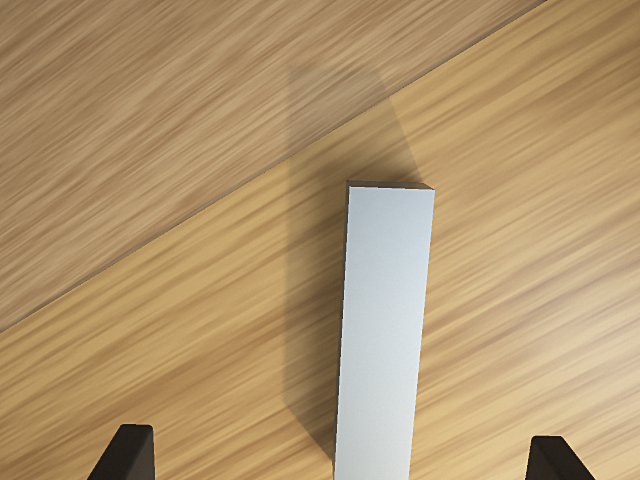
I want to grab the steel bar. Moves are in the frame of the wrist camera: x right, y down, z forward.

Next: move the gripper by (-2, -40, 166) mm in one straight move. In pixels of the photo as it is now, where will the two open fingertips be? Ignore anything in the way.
(245, 260) and (406, 266)

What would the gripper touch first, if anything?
The steel bar
